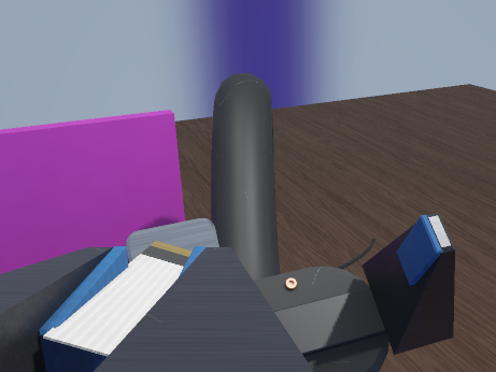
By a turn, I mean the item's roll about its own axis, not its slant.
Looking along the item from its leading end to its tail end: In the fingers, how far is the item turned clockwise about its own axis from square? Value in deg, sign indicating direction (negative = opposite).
-17.1
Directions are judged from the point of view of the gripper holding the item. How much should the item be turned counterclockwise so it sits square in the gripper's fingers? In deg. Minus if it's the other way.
17.1
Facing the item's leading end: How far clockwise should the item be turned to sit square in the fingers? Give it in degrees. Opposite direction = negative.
17.1
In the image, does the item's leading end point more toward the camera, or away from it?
Away
